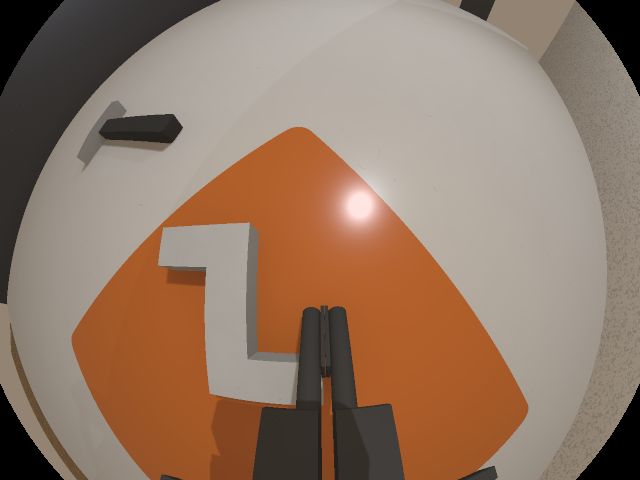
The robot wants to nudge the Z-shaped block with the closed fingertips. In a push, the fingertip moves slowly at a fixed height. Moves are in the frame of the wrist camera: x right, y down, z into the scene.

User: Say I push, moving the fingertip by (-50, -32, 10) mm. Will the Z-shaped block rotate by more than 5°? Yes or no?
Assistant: Yes

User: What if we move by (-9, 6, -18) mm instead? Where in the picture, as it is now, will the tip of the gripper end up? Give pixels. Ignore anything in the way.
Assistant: (305, 336)
